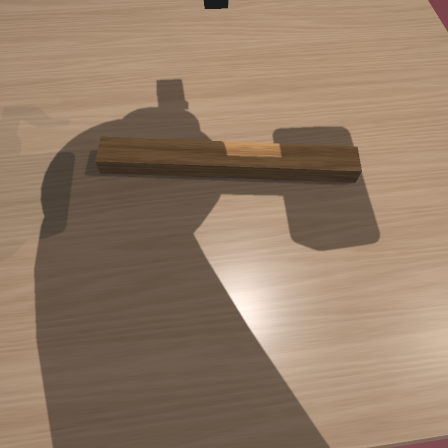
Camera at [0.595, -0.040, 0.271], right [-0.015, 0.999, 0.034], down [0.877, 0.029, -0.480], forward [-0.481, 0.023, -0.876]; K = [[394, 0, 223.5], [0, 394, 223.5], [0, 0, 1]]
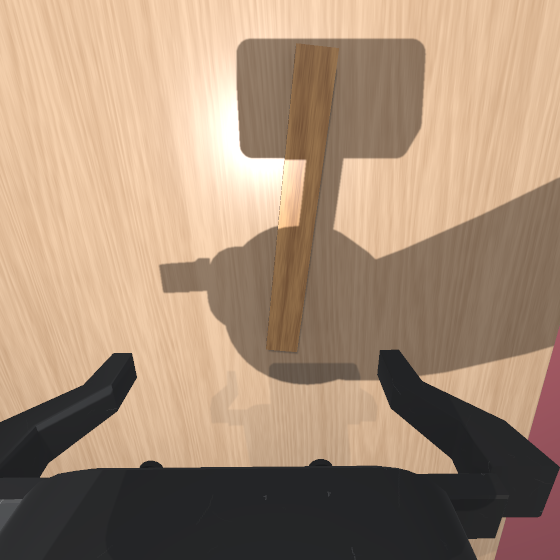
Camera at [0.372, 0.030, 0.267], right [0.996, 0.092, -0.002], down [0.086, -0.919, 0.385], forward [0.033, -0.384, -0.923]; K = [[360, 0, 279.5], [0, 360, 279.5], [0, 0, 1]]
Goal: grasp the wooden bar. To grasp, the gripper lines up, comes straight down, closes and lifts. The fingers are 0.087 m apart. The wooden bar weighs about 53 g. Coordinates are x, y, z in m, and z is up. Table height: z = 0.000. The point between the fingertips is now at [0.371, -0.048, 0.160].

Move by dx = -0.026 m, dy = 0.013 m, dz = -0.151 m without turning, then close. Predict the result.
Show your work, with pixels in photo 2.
Open fingertips: [175, 222] and [295, 221]
Their height above the table: 0.008 m
Way in: a finger hits the wooden bar at [296, 215].
Answer: A finger hits the wooden bar on the way in.
